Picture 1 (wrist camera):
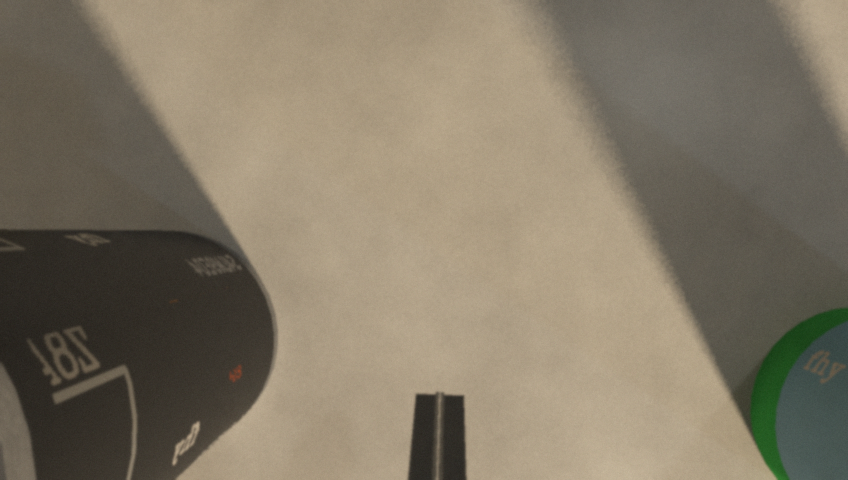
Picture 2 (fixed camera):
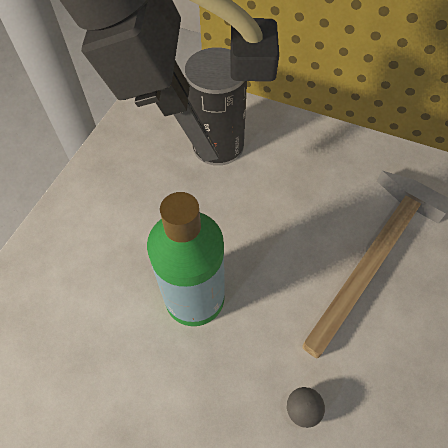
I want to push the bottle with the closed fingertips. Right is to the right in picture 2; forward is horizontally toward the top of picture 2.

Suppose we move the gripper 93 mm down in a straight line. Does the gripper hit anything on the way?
Yes
